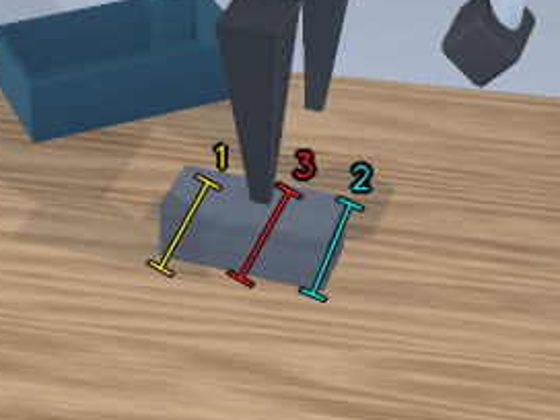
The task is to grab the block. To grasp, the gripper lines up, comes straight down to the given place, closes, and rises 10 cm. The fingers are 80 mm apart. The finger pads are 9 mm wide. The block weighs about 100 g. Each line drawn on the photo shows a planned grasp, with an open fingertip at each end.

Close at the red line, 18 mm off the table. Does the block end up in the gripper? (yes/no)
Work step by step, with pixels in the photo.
Open fingertips: (240, 278) and (289, 190)
Way in: clear.
The fingers overlap it by 15 mm from their tips.
Width at the pads: 38 mm
Once gripped, the pads press on it head-on.
Weight: about 100 g
Center of mass: (252, 226), 8 mm horizontally from the middle of where it's gripped
The pads can hold that.
Answer: yes
